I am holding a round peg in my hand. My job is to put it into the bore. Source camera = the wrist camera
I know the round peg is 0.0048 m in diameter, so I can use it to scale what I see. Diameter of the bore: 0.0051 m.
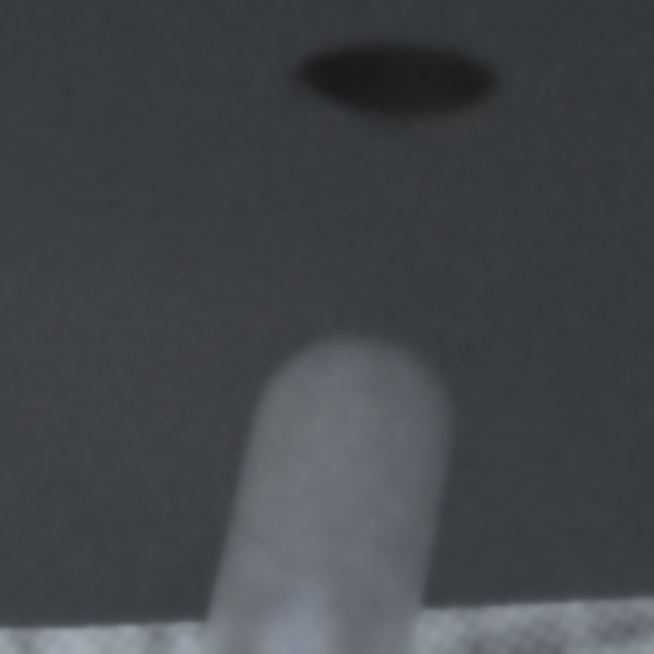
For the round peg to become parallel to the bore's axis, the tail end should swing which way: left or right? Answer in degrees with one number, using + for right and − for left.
5.6
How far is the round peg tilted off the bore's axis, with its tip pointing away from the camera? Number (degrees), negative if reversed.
14.9
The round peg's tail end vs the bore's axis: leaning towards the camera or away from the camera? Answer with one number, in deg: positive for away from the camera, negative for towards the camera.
-14.9
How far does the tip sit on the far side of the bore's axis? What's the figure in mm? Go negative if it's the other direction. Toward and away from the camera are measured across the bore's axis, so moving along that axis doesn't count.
0.6
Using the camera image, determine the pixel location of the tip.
(369, 356)
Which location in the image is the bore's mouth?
(399, 92)
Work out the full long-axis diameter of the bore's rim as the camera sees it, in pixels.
196 px
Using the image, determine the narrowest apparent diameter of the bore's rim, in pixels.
81 px
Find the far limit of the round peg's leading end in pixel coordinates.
(366, 381)
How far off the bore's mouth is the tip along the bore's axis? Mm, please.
7.3 mm
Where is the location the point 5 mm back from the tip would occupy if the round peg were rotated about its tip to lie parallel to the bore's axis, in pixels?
(353, 541)
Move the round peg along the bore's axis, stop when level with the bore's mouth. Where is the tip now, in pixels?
(390, 100)
